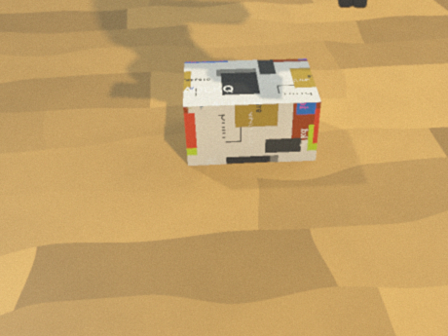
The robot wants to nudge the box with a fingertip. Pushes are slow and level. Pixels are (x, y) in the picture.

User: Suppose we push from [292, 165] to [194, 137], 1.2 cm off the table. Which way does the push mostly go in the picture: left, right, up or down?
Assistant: left

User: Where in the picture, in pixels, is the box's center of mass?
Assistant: [249, 110]

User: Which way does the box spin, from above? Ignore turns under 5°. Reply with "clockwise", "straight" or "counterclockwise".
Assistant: clockwise
